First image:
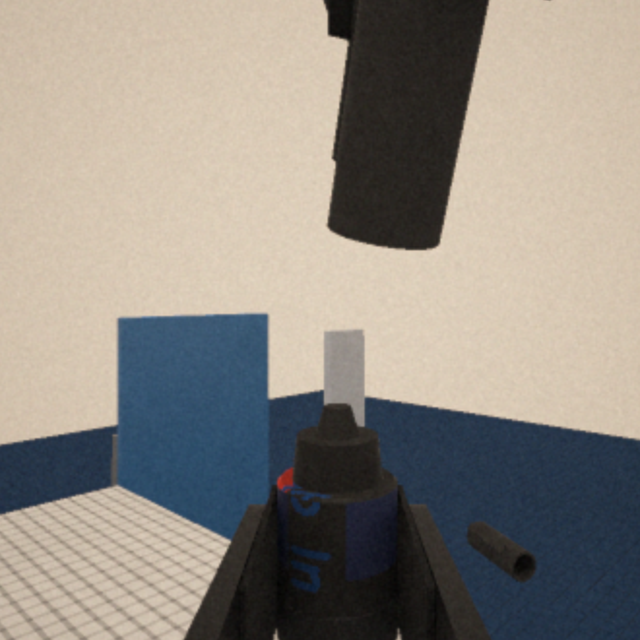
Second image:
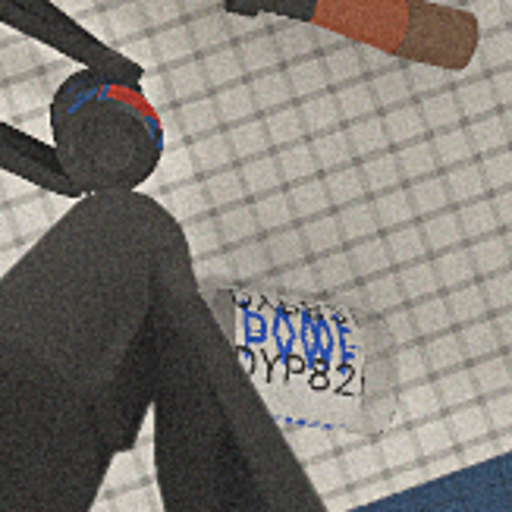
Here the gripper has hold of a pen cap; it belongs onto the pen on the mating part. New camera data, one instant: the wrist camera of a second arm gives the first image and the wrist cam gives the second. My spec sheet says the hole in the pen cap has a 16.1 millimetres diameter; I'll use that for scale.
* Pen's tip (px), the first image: [337, 405]
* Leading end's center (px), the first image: [382, 235]
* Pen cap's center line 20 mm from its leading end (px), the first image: [403, 117]
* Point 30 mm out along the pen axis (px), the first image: [337, 231]
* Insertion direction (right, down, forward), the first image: [0.00, 1.00, 0.01]
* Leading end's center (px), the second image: [122, 257]
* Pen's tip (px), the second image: [115, 155]
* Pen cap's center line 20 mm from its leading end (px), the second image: [86, 308]
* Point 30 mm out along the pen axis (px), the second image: [136, 202]
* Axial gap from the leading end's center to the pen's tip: 29.6 mm
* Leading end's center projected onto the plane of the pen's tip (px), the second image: [104, 200]
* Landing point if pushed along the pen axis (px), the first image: [382, 403]
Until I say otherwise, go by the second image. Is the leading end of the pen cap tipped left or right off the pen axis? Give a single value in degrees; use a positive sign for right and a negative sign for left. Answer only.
19
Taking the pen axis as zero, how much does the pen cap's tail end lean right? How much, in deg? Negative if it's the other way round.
-19
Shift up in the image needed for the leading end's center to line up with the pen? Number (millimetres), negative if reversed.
7.9
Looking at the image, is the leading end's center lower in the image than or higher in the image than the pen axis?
Lower
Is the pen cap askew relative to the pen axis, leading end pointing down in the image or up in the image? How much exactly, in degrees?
0°
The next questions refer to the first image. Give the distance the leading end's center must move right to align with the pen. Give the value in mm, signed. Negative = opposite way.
-7.9
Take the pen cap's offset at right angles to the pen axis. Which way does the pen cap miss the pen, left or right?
right
